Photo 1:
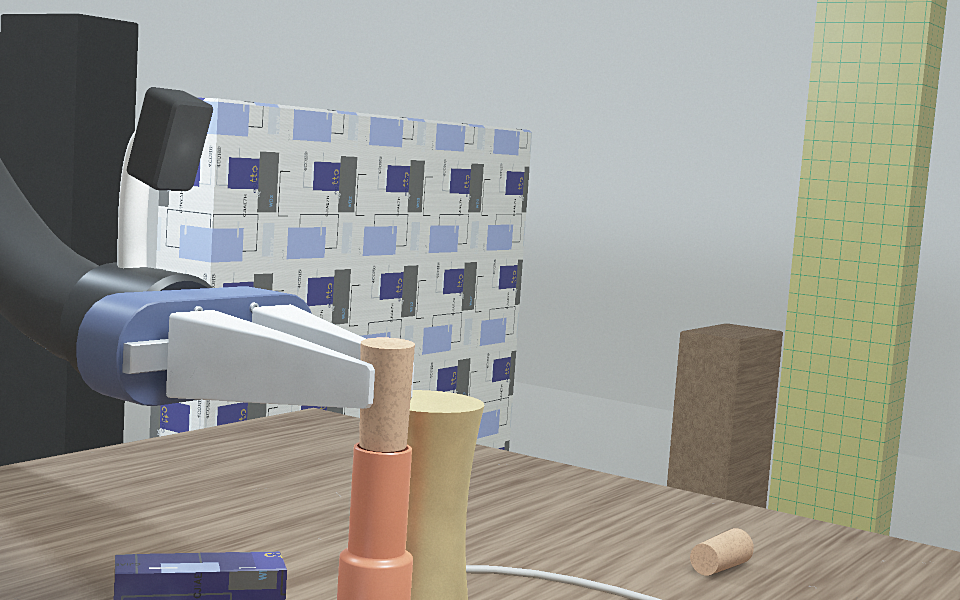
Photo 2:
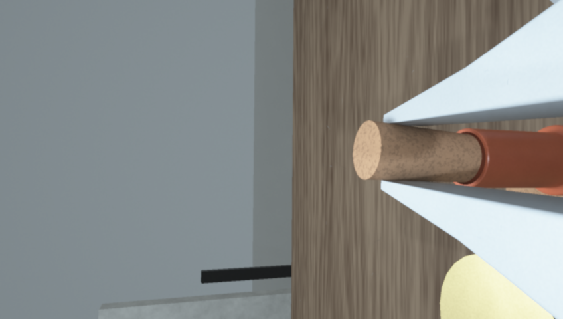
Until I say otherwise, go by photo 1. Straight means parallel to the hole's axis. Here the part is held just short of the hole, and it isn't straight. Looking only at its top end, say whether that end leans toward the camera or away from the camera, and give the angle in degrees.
Toward the camera, 3.2°
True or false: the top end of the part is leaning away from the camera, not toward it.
False
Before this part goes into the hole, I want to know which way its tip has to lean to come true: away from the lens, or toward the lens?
Toward the lens
